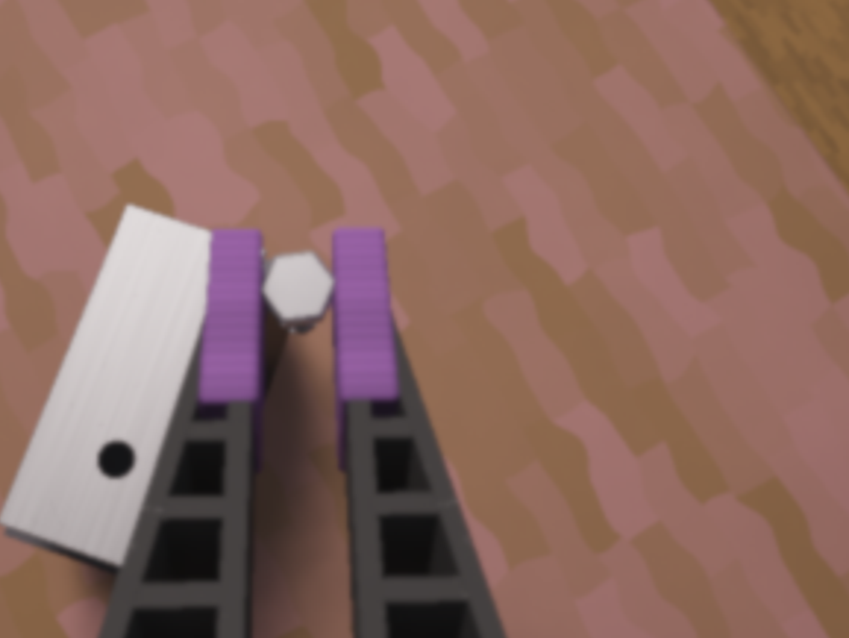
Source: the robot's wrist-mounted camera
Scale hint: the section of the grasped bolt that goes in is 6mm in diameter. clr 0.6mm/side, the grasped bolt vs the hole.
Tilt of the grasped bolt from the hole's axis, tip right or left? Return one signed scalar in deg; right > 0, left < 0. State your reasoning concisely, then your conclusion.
Tip at (300, 316)
20 mm back along its center line: (298, 295)
If it were straight, that would be at (299, 283)
The difference has a component of 0.1 px left
At about 7.09 px/mm, that's 0.1 / 7.09 = 0.0 mm
Its tail end leans asin(0.0 / 20) = 0° that way
Final answer: 0

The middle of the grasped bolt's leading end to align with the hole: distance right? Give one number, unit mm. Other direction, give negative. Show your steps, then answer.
Tip at (300, 316), hole at (116, 459)
Gap along the axis ≈ 31.8 mm
Pushed straight in, it lands at (302, 355)
Its miss has a component of 182.9 px right
Scale that way ≈ 5.43 px/mm
Offset = 182.9 / 5.43 = 33.7 mm
Final answer: -33.7

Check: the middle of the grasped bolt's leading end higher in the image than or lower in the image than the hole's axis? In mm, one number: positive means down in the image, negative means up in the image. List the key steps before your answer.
Tip at (300, 316), hole at (116, 459)
Gap along the axis ≈ 31.8 mm
Pushed straight in, it lands at (302, 355)
Its miss has a component of 104.4 px up in the image
Scale that way ≈ 5.41 px/mm
Offset = 104.4 / 5.41 = 19.3 mm
Final answer: -19.3

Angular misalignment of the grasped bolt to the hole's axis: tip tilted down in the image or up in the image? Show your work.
Tip at (300, 316)
20 mm back along its center line: (298, 295)
If it were straight, that would be at (299, 283)
The difference has a component of 11.3 px down in the image
At about 6.86 px/mm, that's 11.3 / 6.86 = 1.6 mm
Its tail end leans asin(1.6 / 20) = 5° that way, so its tip points up in the image
Final answer: Up

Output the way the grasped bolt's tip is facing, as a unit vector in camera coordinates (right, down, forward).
[-0.02, 0.19, 0.98]

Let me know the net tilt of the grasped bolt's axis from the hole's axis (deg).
5 degrees
